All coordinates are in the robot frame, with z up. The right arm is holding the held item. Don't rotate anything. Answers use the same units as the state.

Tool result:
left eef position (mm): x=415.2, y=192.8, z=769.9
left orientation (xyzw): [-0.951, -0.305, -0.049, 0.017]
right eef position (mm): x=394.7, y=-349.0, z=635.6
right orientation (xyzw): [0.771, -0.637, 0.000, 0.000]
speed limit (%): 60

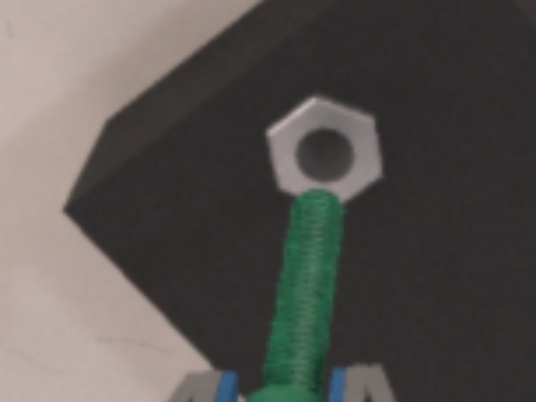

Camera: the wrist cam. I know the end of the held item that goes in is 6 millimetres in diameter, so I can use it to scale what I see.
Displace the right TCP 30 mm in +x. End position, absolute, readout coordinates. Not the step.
x=424.7, y=-349.0, z=635.6
